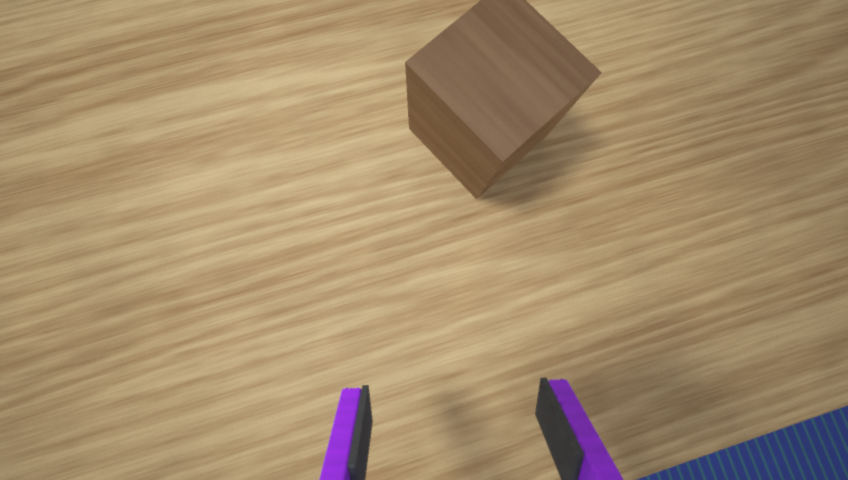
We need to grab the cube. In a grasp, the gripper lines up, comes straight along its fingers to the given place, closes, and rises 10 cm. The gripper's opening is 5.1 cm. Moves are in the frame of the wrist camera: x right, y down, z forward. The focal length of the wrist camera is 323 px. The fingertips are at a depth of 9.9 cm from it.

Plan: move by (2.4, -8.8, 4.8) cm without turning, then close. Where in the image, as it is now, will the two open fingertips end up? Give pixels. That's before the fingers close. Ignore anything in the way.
(441, 154) and (552, 151)

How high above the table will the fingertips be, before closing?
3.9 cm

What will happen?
It slips out as the fingers close.
